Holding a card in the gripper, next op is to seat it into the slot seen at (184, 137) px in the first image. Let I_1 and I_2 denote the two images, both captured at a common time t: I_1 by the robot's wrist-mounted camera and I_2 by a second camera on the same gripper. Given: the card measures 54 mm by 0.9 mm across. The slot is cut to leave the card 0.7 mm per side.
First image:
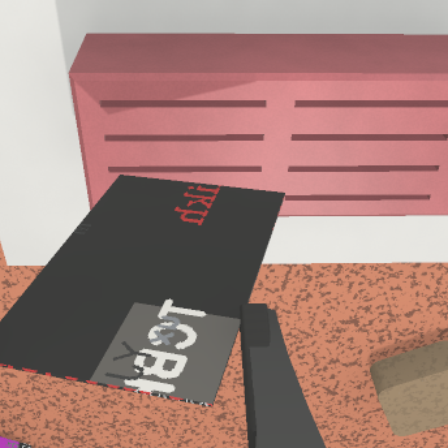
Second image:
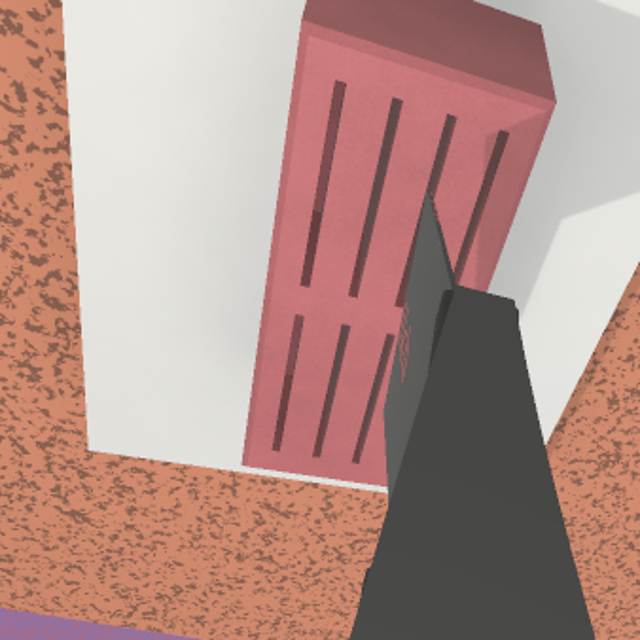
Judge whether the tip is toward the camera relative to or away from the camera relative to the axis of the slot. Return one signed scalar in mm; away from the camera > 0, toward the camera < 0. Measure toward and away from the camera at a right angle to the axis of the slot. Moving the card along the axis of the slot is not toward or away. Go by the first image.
+2.3
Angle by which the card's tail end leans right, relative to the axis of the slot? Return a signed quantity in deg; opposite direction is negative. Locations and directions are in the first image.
-16
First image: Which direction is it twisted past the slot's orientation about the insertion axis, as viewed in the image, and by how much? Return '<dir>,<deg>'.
counterclockwise,2
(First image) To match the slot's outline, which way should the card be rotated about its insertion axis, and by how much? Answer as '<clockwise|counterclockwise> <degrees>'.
clockwise 2
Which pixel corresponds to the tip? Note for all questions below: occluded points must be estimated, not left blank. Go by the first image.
(200, 184)
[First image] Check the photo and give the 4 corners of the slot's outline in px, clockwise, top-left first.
(103, 134), (264, 134), (263, 140), (104, 141)
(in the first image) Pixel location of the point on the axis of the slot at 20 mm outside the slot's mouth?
(183, 165)
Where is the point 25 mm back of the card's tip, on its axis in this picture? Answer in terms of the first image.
(176, 226)
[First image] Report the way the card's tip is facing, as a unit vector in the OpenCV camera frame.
[0.25, -0.64, 0.73]
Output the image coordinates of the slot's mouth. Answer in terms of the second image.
(423, 220)
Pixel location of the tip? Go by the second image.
(405, 307)
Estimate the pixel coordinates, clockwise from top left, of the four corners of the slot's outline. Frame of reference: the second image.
(447, 113), (457, 116), (403, 308), (394, 306)
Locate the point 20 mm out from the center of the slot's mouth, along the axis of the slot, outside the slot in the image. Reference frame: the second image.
(422, 269)
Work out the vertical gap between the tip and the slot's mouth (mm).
28.0
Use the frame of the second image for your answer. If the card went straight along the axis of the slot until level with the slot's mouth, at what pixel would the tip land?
(408, 235)
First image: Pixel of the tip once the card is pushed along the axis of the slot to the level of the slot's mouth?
(199, 144)
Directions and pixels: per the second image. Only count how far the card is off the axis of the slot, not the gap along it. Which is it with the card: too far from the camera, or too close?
Too far from the camera, 4.8 mm.
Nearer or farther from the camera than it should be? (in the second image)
farther
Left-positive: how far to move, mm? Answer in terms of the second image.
-3.4 mm
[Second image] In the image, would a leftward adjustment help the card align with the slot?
No
